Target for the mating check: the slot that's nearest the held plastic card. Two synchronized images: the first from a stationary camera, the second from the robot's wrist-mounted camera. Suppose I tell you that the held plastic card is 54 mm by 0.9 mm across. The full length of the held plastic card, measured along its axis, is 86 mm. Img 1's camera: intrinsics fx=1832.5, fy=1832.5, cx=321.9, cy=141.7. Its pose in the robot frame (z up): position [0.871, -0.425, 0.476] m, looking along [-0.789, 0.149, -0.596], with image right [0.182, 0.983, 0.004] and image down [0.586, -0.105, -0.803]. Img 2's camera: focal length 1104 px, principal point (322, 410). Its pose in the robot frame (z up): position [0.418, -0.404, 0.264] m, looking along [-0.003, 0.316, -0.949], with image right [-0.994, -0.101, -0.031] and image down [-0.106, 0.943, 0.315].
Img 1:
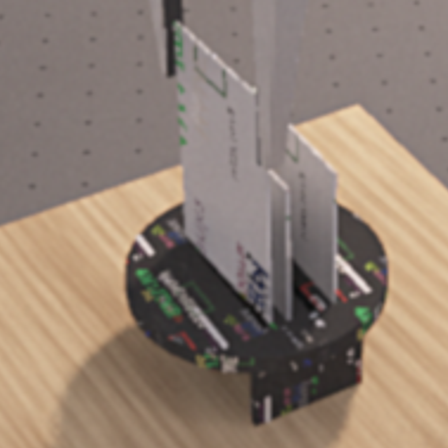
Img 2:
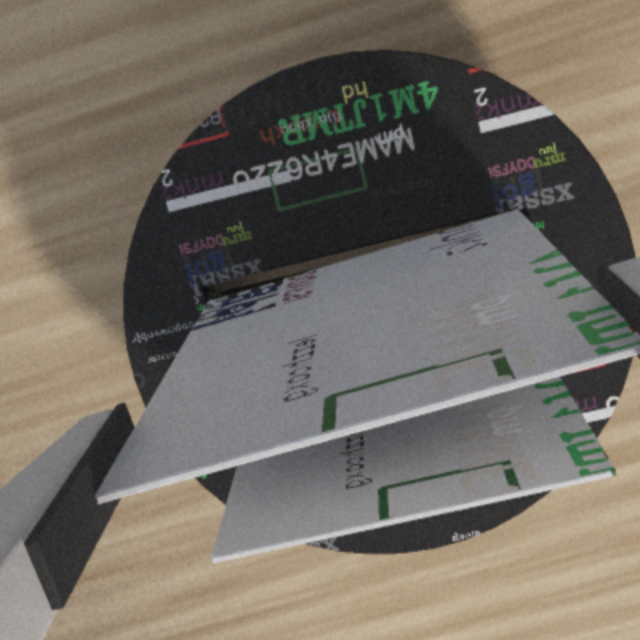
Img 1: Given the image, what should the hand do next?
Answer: Twist the held plastic card 3° clockwise, as seen from its tail end. Then push it straight in.
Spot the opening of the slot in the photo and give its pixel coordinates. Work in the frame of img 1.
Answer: (226, 277)
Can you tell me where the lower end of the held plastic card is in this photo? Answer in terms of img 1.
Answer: (227, 277)
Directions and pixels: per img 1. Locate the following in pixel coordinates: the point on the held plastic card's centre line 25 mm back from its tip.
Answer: (225, 218)
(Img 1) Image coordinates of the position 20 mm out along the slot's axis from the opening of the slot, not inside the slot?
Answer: (224, 230)
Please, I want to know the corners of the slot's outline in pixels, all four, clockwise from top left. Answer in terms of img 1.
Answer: (184, 232), (191, 230), (271, 325), (263, 328)
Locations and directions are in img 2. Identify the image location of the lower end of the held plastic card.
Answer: (361, 258)
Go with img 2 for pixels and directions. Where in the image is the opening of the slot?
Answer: (362, 256)
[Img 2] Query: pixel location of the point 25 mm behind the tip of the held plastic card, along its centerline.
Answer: (361, 289)
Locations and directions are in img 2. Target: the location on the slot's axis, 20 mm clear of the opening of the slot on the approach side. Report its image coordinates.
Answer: (363, 280)
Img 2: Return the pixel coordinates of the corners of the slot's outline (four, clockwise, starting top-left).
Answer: (201, 287), (525, 208), (528, 224), (205, 302)
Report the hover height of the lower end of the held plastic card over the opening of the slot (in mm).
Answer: 0 mm
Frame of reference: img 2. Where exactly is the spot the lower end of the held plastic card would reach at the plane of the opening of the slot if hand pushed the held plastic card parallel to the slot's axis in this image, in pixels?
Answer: (361, 258)
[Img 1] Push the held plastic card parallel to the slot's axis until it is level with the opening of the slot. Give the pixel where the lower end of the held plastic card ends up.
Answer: (227, 277)
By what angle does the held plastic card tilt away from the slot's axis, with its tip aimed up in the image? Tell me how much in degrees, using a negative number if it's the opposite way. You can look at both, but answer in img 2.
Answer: 0
